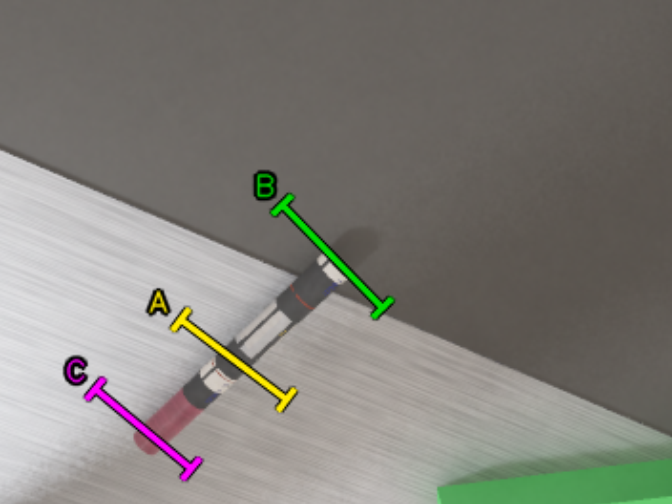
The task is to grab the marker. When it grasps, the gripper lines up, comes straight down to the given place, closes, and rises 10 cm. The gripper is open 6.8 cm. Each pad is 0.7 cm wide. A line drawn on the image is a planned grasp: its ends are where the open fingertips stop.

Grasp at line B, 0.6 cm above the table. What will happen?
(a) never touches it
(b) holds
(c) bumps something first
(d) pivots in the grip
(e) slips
b
